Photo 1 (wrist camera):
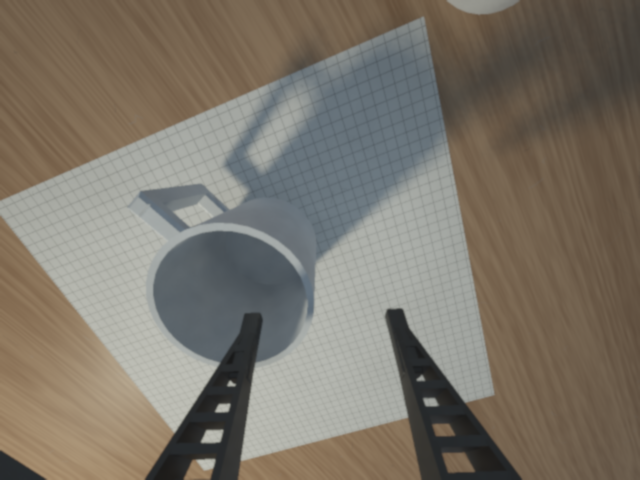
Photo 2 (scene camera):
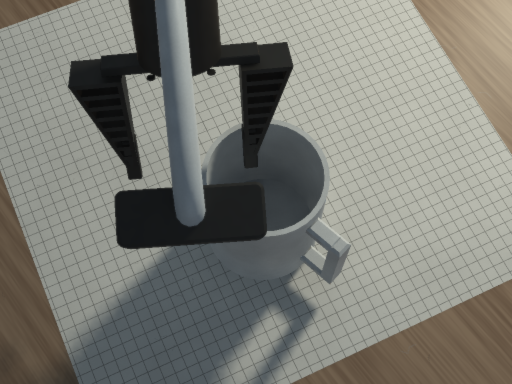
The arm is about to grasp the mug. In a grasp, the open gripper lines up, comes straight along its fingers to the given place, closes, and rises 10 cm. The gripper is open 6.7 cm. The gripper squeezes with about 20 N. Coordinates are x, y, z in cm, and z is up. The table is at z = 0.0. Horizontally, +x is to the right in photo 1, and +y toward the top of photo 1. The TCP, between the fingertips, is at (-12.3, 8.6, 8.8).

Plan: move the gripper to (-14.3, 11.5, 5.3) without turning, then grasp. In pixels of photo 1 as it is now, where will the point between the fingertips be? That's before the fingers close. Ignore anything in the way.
(292, 244)

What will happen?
It's held firmly, and lifts cleanly.

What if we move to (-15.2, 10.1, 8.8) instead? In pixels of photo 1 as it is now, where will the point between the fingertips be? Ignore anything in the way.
(267, 289)

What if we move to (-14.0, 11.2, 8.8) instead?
(290, 271)
